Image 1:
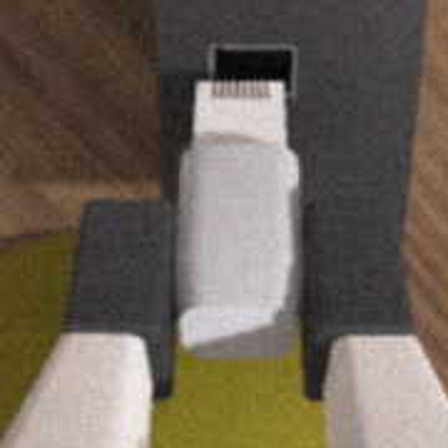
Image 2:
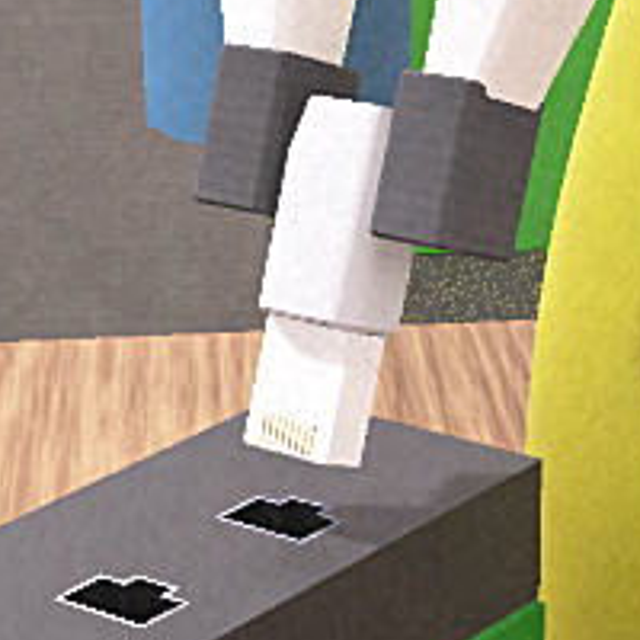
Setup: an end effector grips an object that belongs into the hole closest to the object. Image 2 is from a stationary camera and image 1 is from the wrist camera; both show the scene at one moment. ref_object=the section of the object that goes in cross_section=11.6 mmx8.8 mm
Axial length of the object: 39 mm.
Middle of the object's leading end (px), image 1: (240, 99)
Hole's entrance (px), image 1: (252, 70)
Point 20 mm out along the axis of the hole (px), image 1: (253, 114)
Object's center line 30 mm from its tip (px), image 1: (238, 267)
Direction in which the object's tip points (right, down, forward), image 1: [-0.01, -0.79, 0.62]
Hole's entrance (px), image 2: (279, 519)
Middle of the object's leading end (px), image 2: (301, 455)
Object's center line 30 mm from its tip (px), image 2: (354, 189)
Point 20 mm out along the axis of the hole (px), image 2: (273, 352)
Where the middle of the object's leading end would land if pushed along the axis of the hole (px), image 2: (302, 516)
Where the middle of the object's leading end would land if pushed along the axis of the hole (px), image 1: (240, 84)
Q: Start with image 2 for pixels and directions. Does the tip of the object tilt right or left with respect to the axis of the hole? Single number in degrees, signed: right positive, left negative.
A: -12.9
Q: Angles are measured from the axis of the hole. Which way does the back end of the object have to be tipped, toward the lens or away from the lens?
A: Toward the lens
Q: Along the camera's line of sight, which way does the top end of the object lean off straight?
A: Away from the camera
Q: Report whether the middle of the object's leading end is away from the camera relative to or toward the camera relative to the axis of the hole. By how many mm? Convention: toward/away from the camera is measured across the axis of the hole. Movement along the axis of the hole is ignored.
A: Away, 0.6 mm
